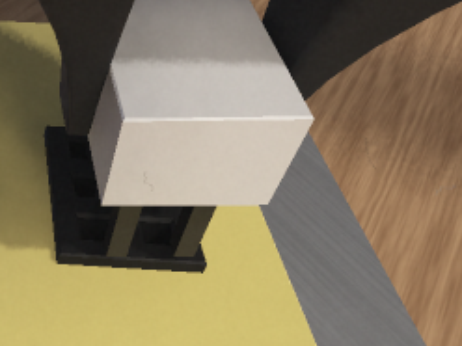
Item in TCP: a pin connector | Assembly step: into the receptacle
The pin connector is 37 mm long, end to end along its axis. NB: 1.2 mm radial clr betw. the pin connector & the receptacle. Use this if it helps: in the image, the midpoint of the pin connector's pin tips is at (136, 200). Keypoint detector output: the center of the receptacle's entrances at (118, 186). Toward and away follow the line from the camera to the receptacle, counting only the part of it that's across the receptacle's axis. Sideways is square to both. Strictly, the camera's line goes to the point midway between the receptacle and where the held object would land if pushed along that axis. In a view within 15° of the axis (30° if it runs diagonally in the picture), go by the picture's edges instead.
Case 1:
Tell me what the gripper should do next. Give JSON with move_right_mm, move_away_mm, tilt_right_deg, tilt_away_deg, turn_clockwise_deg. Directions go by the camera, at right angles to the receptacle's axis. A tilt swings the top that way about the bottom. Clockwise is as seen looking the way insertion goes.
{"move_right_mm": -4.1, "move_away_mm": 6.7, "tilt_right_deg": 2, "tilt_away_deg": 5, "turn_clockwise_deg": 2}
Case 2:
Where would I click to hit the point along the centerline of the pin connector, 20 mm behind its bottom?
(160, 122)
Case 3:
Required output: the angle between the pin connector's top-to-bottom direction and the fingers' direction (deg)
3.5°
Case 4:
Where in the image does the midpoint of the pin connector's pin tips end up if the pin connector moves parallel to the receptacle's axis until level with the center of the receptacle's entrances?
(131, 213)
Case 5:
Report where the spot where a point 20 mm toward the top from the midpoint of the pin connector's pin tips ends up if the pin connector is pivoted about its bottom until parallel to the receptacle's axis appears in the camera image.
(166, 117)
